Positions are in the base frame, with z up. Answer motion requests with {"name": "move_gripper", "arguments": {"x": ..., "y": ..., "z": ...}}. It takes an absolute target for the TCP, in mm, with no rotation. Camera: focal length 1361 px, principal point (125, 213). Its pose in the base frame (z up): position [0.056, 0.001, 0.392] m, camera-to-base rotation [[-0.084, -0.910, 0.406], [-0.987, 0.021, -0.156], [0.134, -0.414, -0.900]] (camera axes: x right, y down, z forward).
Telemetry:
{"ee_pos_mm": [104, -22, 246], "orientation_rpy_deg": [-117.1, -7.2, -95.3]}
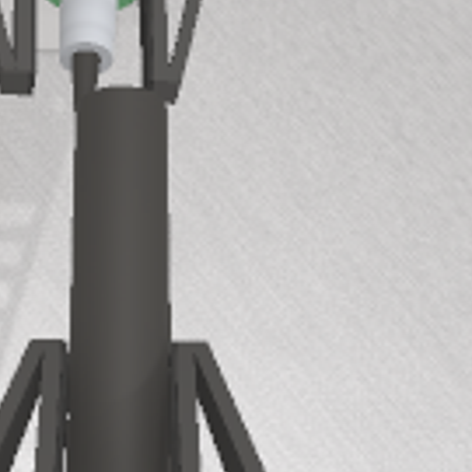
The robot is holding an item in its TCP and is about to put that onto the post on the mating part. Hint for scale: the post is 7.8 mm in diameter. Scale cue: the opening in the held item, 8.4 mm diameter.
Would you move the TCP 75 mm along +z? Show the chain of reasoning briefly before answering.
Now at [104, -22, 246]
Move by [0, 0, 75]
x: 104 + 0 = 104
y: -22 + 0 = -22
z: 246 + 75 = 321
Final answer: {"name": "move_gripper", "arguments": {"x": 104, "y": -22, "z": 321}}
